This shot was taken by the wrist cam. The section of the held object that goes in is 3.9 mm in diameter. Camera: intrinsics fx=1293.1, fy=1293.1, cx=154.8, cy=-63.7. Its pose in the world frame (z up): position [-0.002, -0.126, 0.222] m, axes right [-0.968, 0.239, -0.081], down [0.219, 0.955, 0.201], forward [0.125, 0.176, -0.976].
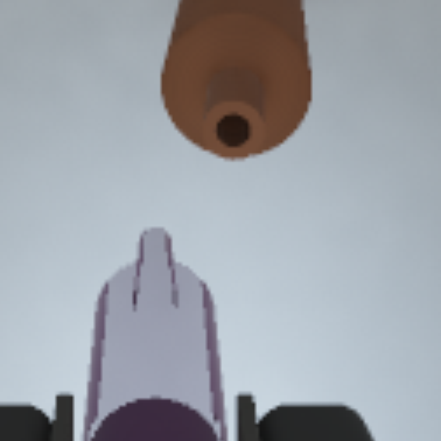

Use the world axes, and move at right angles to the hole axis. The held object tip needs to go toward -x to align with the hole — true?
Yes
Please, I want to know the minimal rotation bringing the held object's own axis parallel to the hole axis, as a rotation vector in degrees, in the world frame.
[-1, 5, 0]
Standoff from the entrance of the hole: 32.6 mm
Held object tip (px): [155, 242]
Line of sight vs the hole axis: 20°
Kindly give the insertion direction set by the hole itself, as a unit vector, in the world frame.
[0.00, 0.00, -1.00]
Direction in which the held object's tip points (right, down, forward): [0.00, -0.17, 0.99]
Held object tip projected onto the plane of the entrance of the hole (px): [176, 126]
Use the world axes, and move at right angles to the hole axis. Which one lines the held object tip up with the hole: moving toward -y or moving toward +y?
+y
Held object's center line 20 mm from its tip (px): [155, 339]
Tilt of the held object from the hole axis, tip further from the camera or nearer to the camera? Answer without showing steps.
Further
